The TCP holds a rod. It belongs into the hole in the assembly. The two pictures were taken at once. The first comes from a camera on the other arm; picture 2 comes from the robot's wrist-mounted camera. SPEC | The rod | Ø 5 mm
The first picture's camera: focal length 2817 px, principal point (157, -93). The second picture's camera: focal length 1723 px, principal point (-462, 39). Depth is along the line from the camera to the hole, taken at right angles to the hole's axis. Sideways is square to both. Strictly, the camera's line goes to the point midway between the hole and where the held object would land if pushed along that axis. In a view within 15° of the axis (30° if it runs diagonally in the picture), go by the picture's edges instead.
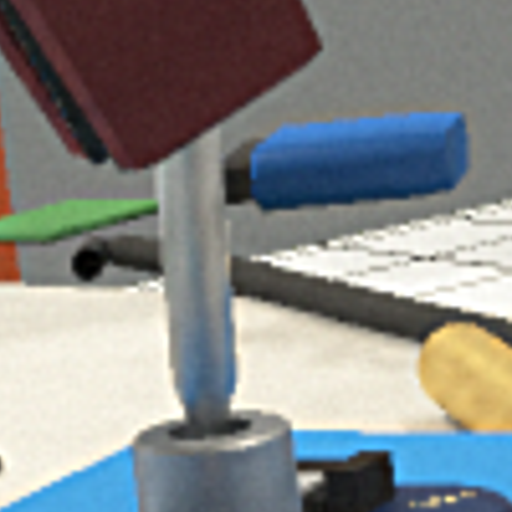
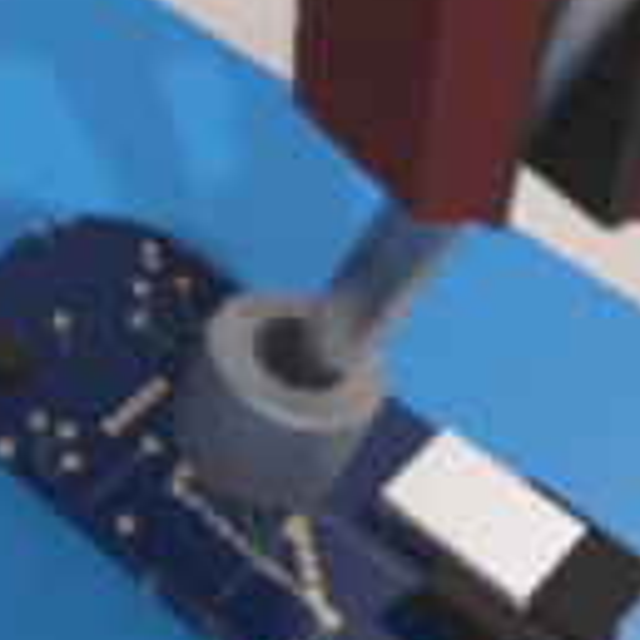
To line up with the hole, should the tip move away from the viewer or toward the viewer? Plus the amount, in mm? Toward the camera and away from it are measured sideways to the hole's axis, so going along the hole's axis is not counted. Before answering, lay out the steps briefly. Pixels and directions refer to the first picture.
The first picture: tip at (208, 420), hole at (209, 428)
The second picture: tip at (324, 356), hole at (299, 353)
Let g be the gap along the axis, d the offset away from the first picture's camera, and s the offset to the right in the first picture
s ≈ -0.1 mm
In the first picture it looks 0.6 mm out along the axis: 0.98 g + 0.21 d = 0.6
In the second picture it looks 1.5 mm across the axis (right is positive): 0.95 d + 0.31 s = 1.5
Solving: g = 0.3 mm, d = 1.6 mm
So: 1.6 mm toward

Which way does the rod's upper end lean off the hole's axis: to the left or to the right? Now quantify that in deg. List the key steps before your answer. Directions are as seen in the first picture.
Tip at (208, 420)
10 mm back along its center line: (197, 285)
If it were straight, that would be at (191, 287)
The difference has a component of 6.7 px to the right
At about 13.51 px/mm, that's 6.7 / 13.51 = 0.5 mm
Its upper end leans asin(0.5 / 10) = 3° that way, so its tip points to the left
So: 3 degrees right
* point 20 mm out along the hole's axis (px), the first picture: (175, 159)
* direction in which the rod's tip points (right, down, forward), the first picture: [0.08, 1.00, -0.02]
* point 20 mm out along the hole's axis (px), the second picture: (398, 162)
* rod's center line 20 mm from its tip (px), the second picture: (445, 181)
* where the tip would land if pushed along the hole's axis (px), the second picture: (323, 358)
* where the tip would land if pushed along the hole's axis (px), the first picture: (208, 424)
